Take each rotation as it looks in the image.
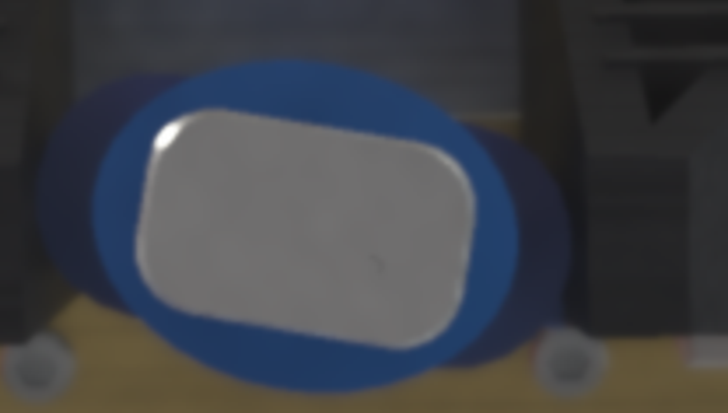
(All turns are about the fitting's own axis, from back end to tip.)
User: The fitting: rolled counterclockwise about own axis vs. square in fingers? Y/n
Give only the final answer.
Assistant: no
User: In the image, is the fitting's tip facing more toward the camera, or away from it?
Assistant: toward
